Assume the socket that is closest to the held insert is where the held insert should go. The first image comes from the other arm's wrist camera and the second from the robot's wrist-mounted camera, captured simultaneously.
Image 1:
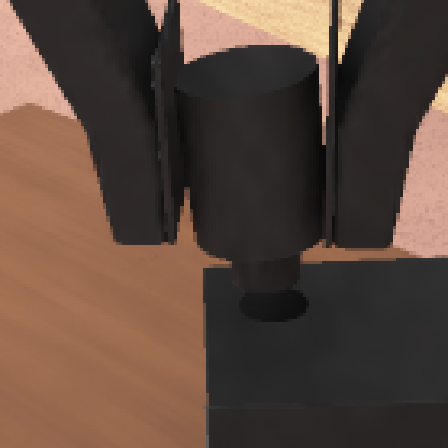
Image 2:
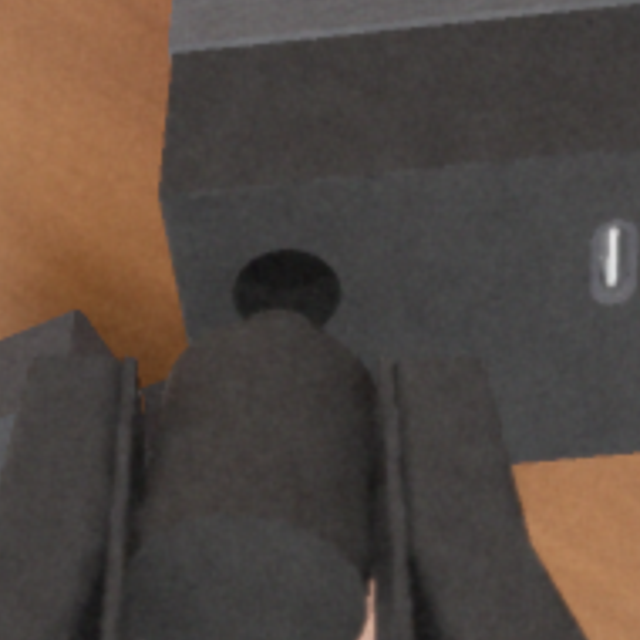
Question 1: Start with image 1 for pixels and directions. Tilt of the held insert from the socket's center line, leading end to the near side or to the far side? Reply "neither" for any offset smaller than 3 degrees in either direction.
neither
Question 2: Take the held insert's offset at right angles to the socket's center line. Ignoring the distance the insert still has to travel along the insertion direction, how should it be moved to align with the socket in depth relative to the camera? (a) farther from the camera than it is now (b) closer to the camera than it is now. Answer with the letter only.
a
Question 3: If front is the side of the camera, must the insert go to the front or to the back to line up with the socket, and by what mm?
To the back, 2 mm.
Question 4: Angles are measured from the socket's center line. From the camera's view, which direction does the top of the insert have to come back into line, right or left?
Right
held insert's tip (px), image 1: (267, 277)
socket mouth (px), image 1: (273, 303)
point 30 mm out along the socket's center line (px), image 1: (272, 127)
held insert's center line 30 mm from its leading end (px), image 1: (246, 93)
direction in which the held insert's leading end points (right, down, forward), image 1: [0.17, 0.84, 0.51]
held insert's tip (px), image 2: (279, 351)
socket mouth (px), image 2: (287, 294)
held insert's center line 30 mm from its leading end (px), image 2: (248, 573)
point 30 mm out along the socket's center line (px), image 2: (290, 504)
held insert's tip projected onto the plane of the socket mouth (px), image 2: (279, 312)
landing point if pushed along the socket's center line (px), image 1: (267, 311)
